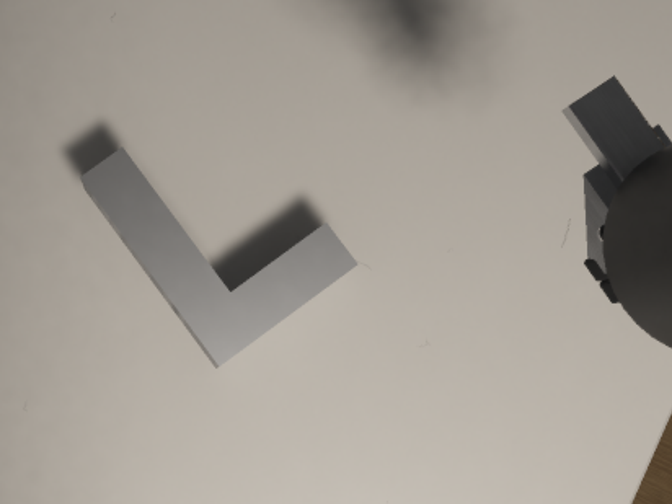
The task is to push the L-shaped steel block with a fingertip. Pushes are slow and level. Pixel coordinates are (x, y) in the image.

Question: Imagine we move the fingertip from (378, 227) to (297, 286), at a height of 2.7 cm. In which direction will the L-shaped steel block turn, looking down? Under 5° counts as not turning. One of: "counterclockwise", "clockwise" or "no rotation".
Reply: clockwise
